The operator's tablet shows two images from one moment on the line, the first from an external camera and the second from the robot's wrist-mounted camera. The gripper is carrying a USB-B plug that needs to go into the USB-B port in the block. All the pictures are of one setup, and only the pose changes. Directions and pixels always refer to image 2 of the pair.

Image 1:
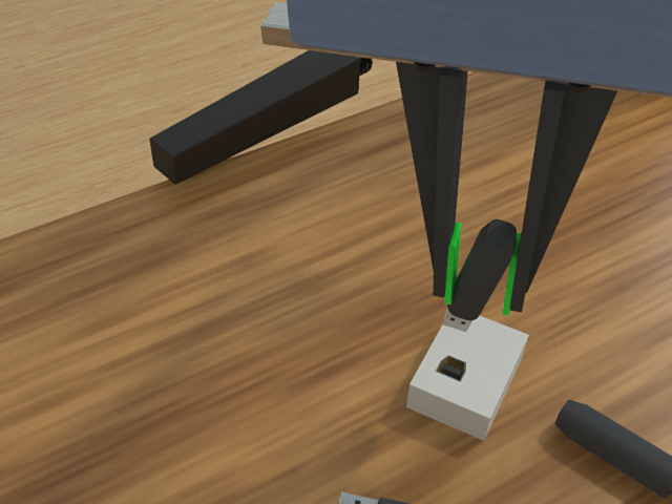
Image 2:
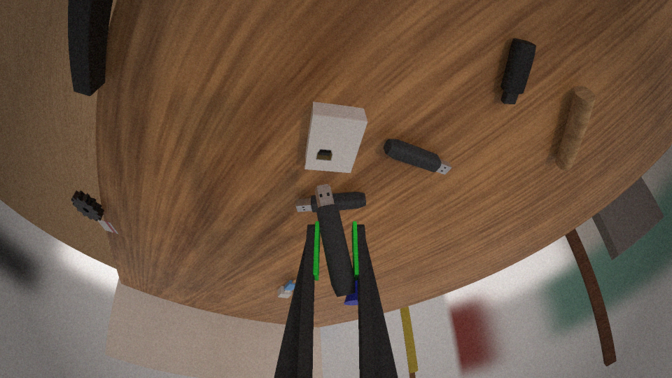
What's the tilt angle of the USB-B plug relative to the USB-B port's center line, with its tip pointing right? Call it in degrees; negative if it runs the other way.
-9
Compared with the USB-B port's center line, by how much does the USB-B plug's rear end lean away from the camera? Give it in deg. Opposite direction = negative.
12
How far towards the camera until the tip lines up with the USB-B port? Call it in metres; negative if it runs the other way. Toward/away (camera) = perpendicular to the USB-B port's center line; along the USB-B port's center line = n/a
0.000
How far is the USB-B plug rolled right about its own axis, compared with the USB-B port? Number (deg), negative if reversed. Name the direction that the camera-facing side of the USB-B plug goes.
-11
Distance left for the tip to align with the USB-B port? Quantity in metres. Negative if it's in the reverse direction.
-0.002
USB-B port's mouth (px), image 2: (324, 154)
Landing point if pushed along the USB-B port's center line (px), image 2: (321, 154)

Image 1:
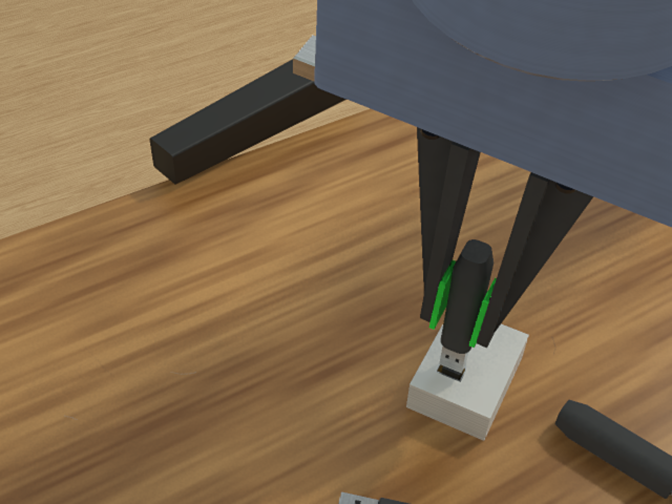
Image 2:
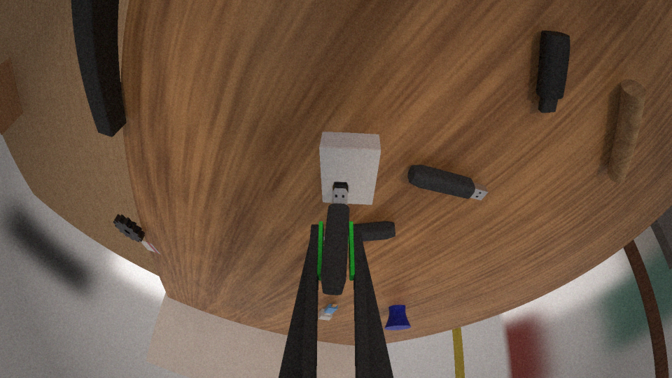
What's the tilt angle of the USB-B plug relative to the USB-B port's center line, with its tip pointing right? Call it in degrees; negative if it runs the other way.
0
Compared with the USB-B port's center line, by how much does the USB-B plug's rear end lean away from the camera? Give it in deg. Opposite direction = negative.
0
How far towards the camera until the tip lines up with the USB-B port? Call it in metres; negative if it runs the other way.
0.000
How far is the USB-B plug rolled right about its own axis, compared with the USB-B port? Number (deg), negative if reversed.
0
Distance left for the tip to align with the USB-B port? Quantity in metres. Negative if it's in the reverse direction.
0.000
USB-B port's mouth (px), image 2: (340, 187)
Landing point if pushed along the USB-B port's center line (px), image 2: (340, 187)

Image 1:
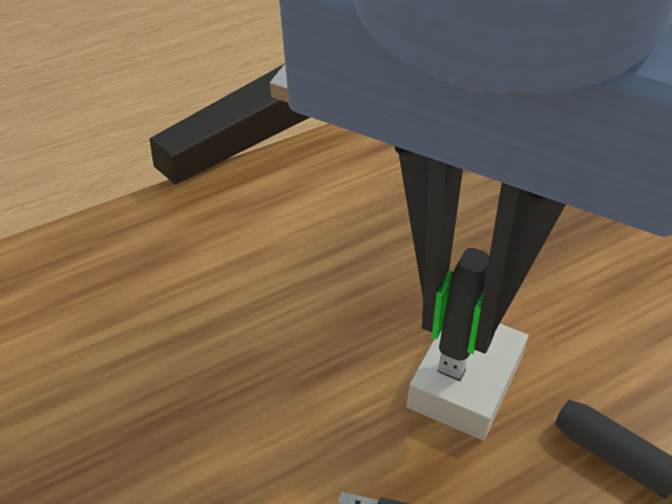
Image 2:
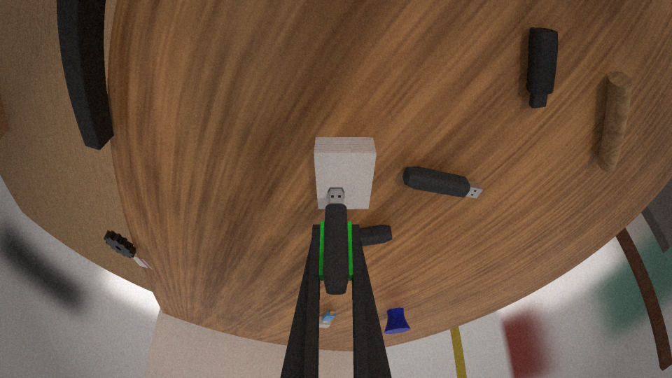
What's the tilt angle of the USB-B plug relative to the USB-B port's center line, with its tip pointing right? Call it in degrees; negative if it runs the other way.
0
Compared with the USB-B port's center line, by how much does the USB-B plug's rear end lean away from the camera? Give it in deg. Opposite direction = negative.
0
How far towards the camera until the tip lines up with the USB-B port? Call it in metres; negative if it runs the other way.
0.000
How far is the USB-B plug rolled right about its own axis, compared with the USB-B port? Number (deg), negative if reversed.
0
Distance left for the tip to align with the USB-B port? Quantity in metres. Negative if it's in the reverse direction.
0.000
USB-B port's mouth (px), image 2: (335, 193)
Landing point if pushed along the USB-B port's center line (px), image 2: (335, 193)

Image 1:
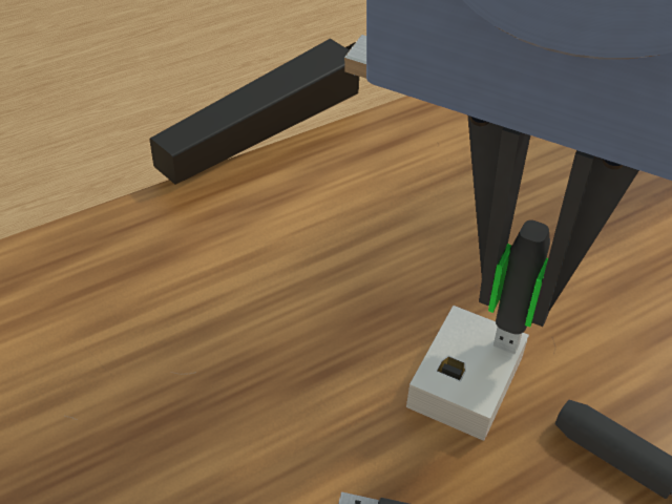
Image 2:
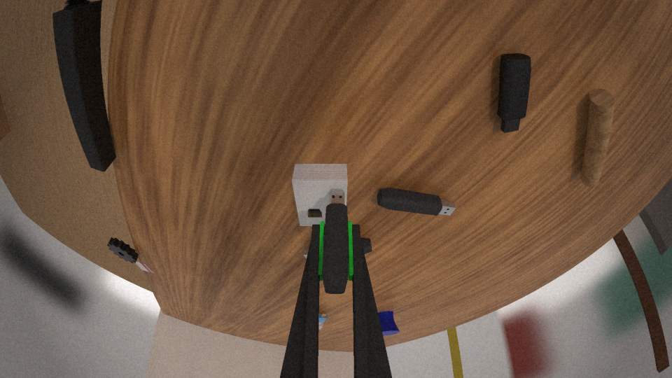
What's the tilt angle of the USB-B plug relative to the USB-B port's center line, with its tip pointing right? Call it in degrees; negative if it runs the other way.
1
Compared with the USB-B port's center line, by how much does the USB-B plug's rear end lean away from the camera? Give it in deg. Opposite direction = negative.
-1
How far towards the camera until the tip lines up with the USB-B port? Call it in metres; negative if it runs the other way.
-0.018
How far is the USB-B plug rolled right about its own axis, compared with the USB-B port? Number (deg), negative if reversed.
0
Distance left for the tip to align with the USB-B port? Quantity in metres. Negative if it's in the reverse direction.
0.012
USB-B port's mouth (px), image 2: (314, 213)
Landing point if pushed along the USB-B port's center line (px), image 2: (337, 192)

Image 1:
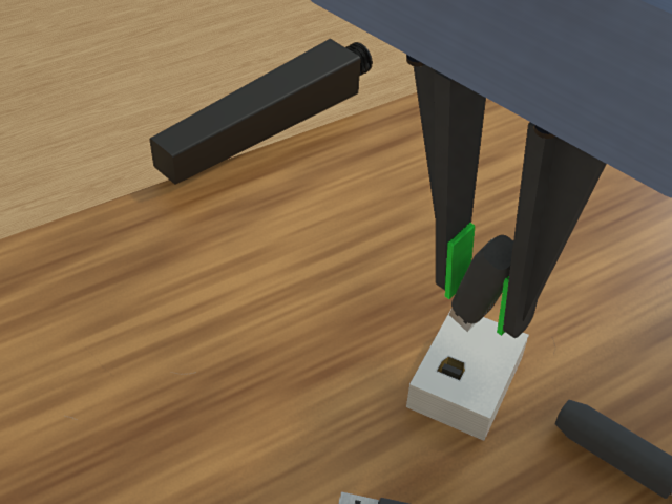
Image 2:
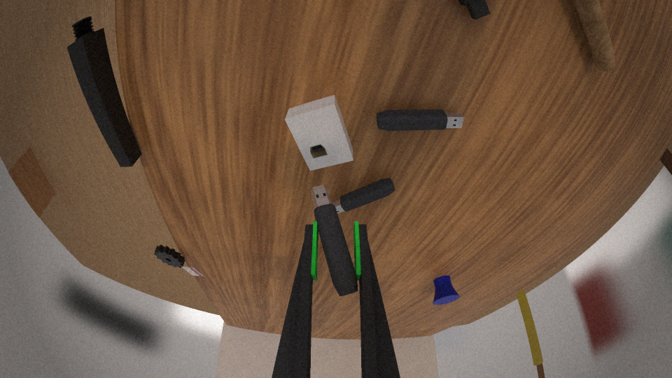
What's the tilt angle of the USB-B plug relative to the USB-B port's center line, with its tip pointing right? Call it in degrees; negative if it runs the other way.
-17
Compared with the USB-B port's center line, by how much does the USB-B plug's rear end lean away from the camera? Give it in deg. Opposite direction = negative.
14
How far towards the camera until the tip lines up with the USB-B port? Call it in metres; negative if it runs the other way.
0.001
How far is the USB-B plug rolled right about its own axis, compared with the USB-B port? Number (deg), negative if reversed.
17
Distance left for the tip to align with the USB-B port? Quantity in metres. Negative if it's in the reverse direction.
0.002
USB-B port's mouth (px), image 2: (318, 151)
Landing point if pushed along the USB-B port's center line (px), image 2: (321, 153)
